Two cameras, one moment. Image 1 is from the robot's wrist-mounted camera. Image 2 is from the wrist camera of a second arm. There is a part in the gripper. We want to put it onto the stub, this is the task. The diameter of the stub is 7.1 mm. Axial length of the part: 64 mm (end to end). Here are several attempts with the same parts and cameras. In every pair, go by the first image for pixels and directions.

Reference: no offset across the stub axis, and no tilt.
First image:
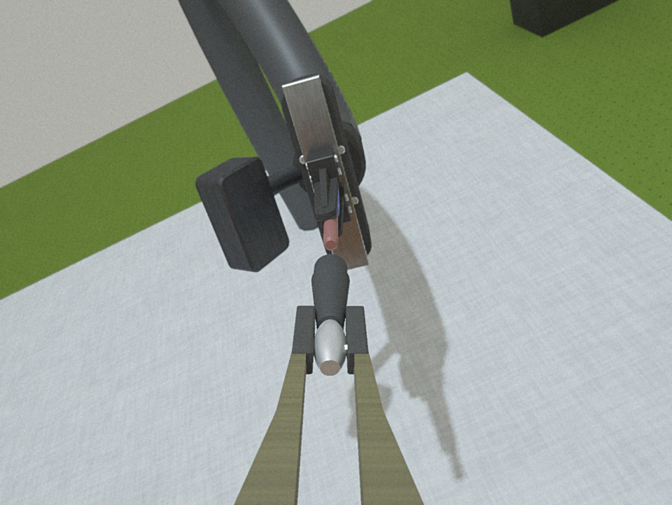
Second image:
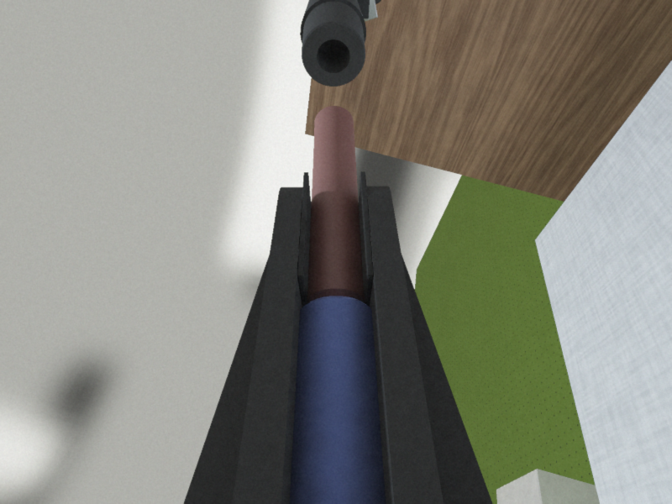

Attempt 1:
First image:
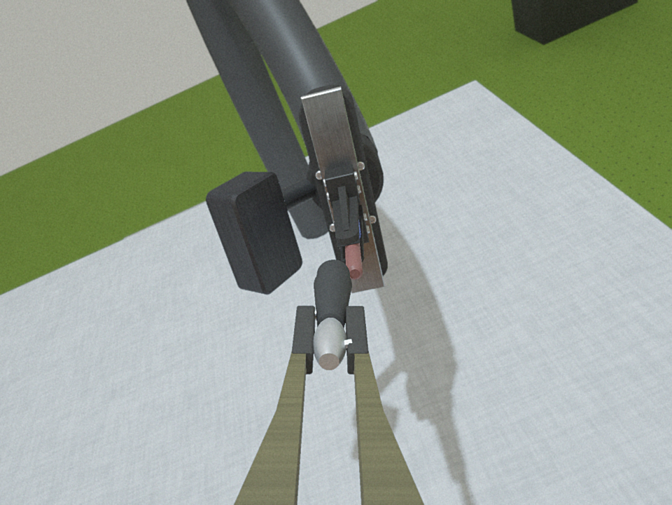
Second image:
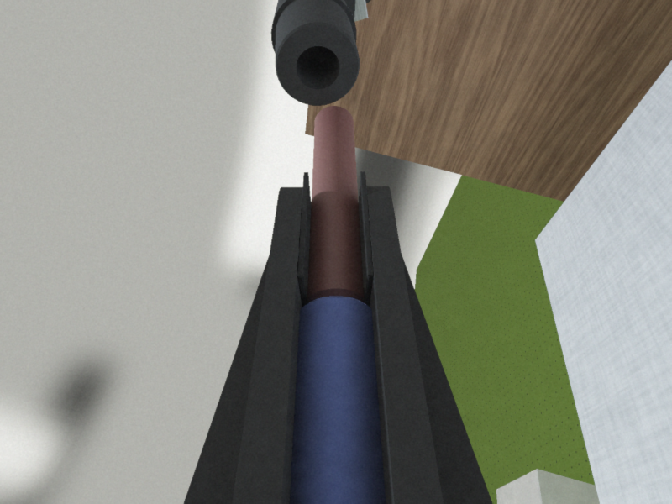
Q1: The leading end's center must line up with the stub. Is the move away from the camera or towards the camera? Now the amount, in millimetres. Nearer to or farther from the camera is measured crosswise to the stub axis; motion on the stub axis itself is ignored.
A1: away, 1 mm
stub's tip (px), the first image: [354, 274]
